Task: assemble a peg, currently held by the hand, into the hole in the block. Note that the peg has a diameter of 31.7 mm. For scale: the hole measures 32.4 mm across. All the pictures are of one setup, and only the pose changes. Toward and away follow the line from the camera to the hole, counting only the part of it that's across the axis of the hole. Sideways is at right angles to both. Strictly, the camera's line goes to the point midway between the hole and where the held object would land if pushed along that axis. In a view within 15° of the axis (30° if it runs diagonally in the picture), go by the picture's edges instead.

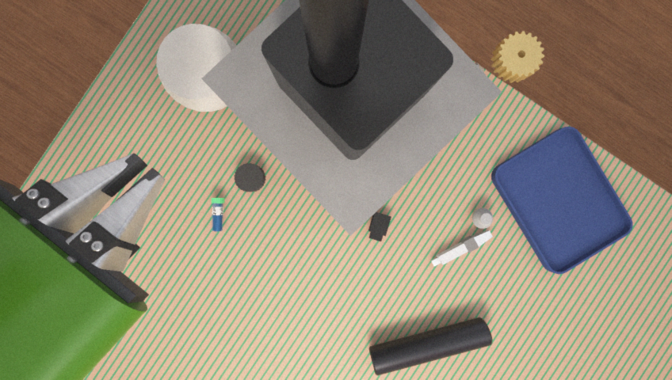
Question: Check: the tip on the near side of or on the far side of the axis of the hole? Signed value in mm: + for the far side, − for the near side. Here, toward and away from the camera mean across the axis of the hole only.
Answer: 0.0

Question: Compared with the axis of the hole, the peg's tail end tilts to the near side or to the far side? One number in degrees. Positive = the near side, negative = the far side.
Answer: 0
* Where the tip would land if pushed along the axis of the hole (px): [333, 62]
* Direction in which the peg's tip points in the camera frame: [-0.01, 0.01, 1.00]

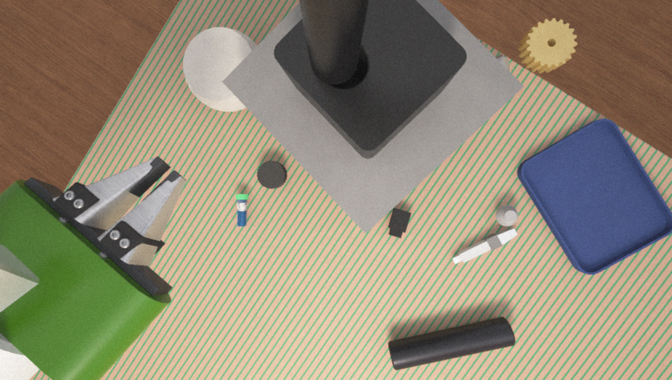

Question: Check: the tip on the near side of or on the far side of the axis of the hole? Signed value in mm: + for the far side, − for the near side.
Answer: +1.7

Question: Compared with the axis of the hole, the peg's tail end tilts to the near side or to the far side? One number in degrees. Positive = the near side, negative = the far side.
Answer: 0
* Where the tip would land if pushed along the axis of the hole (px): [334, 63]
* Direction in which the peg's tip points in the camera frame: [-0.01, 0.01, 1.00]

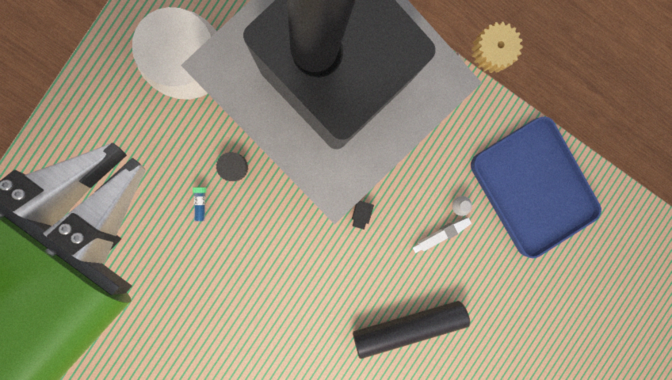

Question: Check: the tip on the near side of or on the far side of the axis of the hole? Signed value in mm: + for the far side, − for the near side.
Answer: +1.3

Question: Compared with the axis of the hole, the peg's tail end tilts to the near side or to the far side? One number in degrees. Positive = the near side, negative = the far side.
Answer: +2
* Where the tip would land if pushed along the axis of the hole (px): [314, 49]
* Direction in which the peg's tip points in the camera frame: [-0.12, -0.06, 0.99]

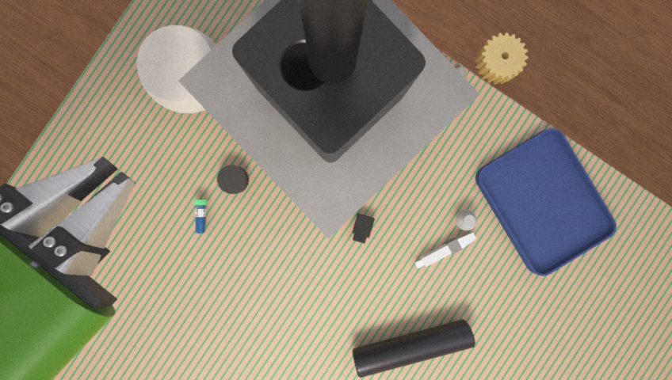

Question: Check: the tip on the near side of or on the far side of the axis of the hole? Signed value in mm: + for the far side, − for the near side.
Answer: +1.0

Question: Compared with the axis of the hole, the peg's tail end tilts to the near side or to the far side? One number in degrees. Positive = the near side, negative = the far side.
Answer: 0
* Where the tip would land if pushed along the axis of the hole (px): [332, 61]
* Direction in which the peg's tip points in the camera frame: [-0.02, 0.00, 1.00]

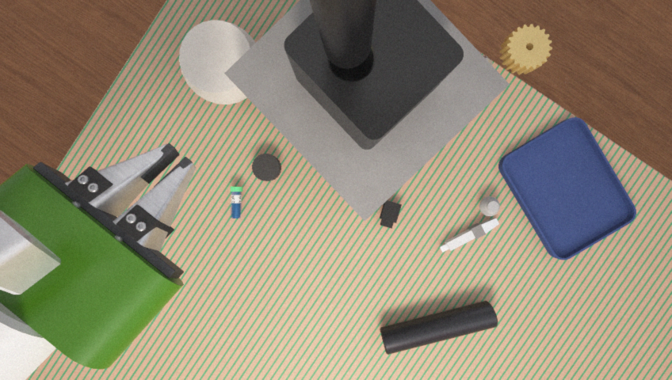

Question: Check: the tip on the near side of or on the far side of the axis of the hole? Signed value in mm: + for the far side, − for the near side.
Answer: +1.5

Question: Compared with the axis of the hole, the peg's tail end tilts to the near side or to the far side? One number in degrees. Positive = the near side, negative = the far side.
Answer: +4
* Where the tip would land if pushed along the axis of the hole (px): [347, 55]
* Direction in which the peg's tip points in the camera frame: [0.06, -0.09, 0.99]

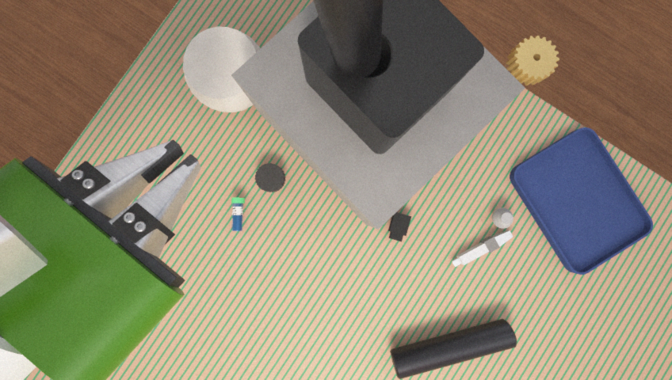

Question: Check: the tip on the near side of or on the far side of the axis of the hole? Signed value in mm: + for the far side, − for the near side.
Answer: -6.9

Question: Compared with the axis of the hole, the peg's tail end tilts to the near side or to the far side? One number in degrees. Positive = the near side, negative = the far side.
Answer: +6
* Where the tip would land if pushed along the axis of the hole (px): [356, 61]
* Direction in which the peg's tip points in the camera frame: [0.11, -0.02, 0.99]

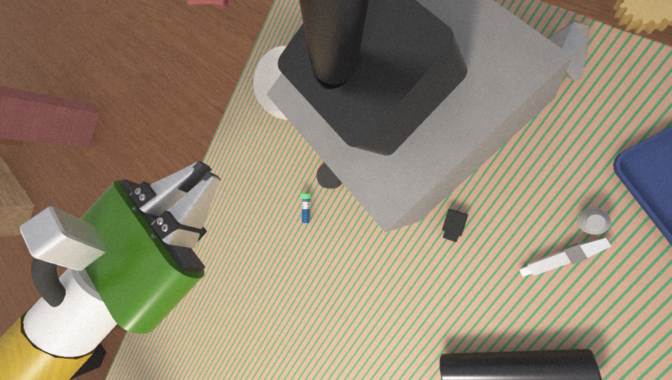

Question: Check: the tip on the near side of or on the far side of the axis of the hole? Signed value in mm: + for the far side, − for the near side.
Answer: -5.9

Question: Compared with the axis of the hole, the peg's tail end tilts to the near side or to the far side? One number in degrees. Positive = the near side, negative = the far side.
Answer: +23
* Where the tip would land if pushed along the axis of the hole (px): [340, 66]
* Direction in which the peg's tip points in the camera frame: [-0.01, 0.01, 1.00]

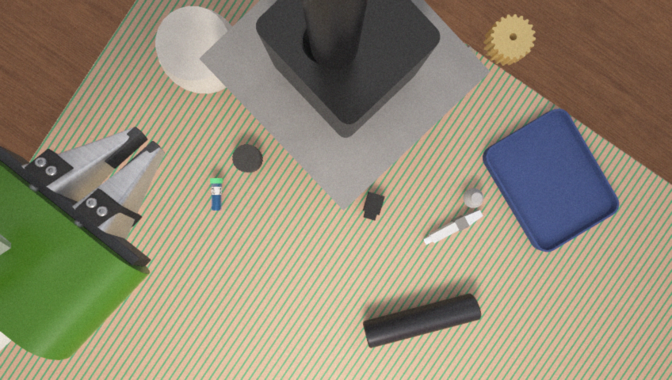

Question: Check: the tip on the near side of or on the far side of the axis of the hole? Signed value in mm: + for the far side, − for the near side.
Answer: -9.4

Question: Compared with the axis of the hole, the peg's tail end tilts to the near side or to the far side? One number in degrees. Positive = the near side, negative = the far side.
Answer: +4
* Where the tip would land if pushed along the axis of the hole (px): [334, 53]
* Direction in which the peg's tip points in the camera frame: [-0.01, -0.08, 1.00]
